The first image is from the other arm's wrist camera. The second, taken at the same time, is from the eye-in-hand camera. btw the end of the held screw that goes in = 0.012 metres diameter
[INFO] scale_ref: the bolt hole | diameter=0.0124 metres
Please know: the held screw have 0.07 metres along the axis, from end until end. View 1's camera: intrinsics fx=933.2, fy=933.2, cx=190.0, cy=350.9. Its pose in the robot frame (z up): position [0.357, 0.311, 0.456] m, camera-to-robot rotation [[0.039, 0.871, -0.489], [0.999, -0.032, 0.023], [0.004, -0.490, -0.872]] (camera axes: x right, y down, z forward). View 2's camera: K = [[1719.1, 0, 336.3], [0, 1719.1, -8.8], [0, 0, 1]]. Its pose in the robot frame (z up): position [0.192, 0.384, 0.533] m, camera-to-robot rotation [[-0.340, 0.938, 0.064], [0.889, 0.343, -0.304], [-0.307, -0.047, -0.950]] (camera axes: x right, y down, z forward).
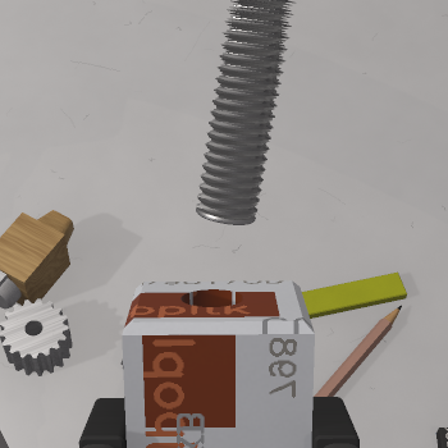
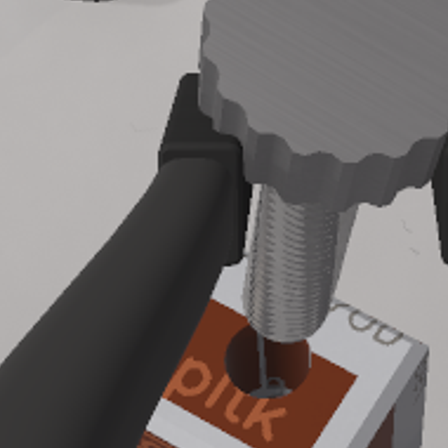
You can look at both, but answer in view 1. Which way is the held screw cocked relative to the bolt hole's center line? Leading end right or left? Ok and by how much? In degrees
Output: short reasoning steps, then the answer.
Leading end at [225, 216]
30 mm back along its center line: [253, 53]
If it were straight, that would be at [224, 50]
The difference has a component of 28.1 px right
At about 5.61 px/mm, that's 28.1 / 5.61 = 5.0 mm
Its tail end leans asin(5.0 / 30) = 10° that way, so its leading end points left
So: 10° left
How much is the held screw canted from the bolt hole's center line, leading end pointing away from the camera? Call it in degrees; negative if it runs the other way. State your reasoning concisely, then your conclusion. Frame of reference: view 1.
If it were straight, the held screw would be seen about 79° from end-on
It's seen about 75° from end-on
Its tail end leans 79 - 75 = 4° towards the camera, so its leading end points away from the camera
So: +4
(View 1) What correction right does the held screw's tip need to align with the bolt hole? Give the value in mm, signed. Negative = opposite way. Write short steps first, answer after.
Leading end at [225, 216], bolt hole at [212, 298]
Gap along the axis ≈ 15.8 mm
Pushed straight in, it lands at [225, 296]
Its miss has a component of 13.2 px right
Scale that way ≈ 5.12 px/mm
Offset = 13.2 / 5.12 = 2.6 mm
So: -2.6
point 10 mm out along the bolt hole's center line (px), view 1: [212, 247]
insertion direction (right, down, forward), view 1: [0.02, 0.94, 0.33]
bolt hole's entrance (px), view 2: [268, 358]
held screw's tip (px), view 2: [285, 303]
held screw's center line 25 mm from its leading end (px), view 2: [303, 224]
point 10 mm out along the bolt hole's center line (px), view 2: [265, 323]
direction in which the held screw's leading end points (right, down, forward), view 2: [-0.11, 0.53, 0.84]
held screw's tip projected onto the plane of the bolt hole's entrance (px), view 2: [288, 360]
